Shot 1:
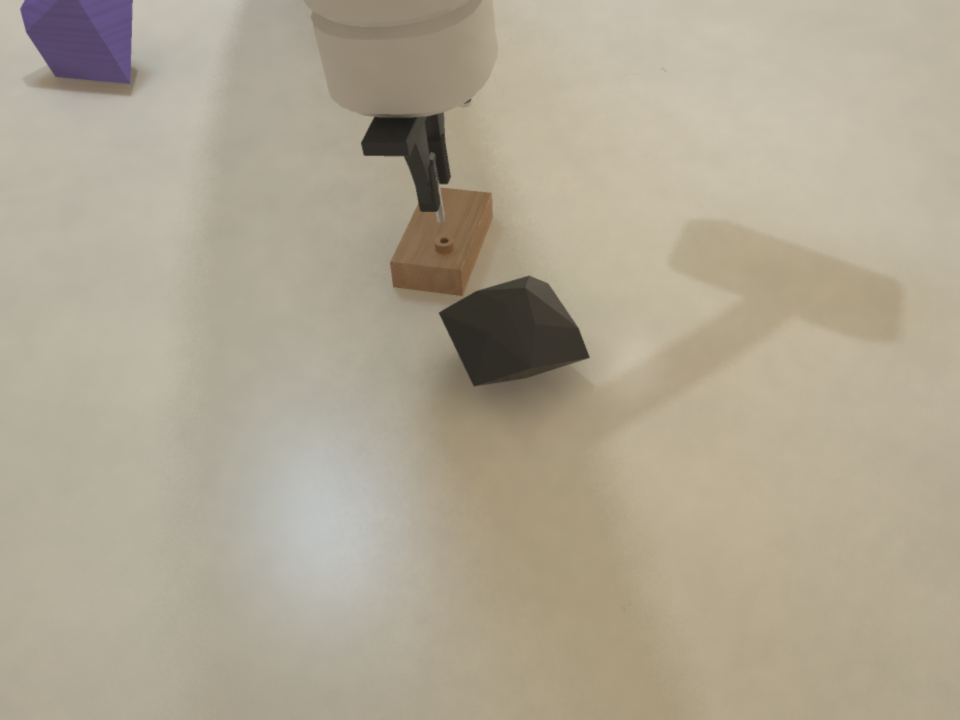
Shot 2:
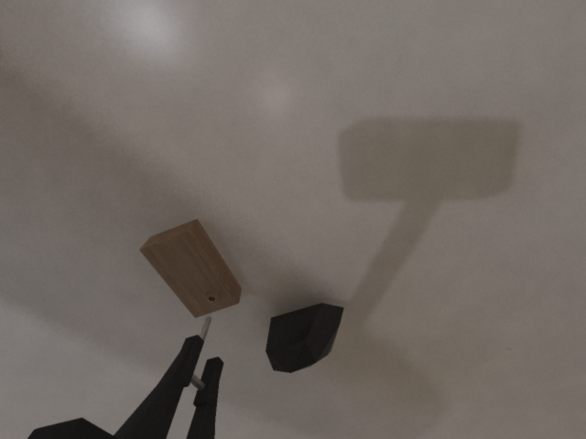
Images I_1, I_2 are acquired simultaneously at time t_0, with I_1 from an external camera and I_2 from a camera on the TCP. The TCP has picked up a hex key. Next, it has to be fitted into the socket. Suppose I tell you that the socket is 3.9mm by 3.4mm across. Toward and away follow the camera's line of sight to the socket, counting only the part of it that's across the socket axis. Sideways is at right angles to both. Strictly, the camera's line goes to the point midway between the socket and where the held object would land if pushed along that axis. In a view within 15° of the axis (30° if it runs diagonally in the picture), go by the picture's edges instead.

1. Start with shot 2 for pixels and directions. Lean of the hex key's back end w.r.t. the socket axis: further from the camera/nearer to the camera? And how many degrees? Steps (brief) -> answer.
If it were straight, the hex key would be seen about 50° from end-on
It's seen about 53° from end-on
Its back end leans 53 - 50 = 3° further from the camera, so its tip points nearer to the camera
Final answer: 3 deg further
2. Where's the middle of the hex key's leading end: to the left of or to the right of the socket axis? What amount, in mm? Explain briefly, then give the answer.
Tip at (209, 318), socket at (211, 299)
Gap along the axis ≈ 11.8 mm
Pushed straight in, it lands at (213, 302)
Its miss has a component of 2.9 px to the right
Scale that way ≈ 1.74 px/mm
Offset = 2.9 / 1.74 = 1.7 mm
Final answer: 1.7 mm right
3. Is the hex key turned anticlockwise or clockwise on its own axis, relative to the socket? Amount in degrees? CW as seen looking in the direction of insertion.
Can't tell exactly from this view: probably between 5 deg clockwise and 33 deg anticlockwise. I'd look again from closer, or from another side.
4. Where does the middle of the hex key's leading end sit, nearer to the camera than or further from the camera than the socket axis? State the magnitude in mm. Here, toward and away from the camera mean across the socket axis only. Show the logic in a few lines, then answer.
Shot 2: tip at (209, 318), socket at (211, 299)
Shot 1: tip at (441, 220), socket at (444, 240)
Let g be the gap along the axis, d the offset away from shot 2's camera, and s the offset to the right in shot 2
s ≈ 1.7 mm
In shot 2 it looks 9.5 mm out along the axis: 0.72 g + 0.69 d - 0.01 s = 9.5
In shot 1 it looks 8.0 mm out along the axis: 0.8 g - 0.31 d - 0.52 s = 8.0
Solving: g = 11.7 mm, d = 1.6 mm
Final answer: 1.6 mm further
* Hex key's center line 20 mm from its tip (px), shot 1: (434, 180)
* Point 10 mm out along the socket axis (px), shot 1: (442, 221)
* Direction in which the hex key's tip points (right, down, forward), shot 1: [0.11, 0.72, 0.69]
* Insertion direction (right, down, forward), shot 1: [0.04, 0.72, 0.70]
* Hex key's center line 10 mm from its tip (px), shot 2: (203, 334)
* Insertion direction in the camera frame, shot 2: [-0.06, -0.45, 0.89]
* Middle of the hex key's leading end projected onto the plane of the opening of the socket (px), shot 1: (443, 243)
